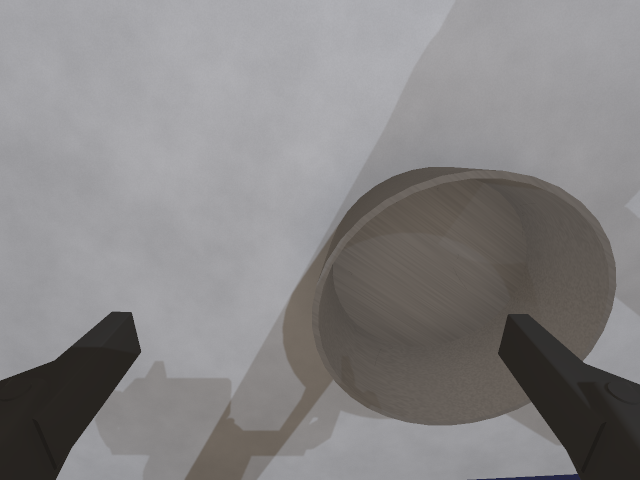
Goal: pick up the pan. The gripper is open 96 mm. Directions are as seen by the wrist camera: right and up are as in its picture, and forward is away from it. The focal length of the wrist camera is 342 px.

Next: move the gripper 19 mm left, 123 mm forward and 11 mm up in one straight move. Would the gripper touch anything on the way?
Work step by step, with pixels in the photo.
Path of the gripper's tip: (319, 333) to (288, 261)
Height above the table: 143 mm to 25 mm
Nothing is in the way.
Answer: No.

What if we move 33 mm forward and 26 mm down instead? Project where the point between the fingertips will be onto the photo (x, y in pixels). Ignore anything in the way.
(319, 381)

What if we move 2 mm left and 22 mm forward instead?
(313, 315)

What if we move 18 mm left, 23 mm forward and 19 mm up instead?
(264, 256)

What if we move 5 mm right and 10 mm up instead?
(340, 295)

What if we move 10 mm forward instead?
(319, 324)

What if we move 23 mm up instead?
(319, 245)

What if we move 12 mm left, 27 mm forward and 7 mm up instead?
(283, 292)

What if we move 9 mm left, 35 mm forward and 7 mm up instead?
(295, 288)
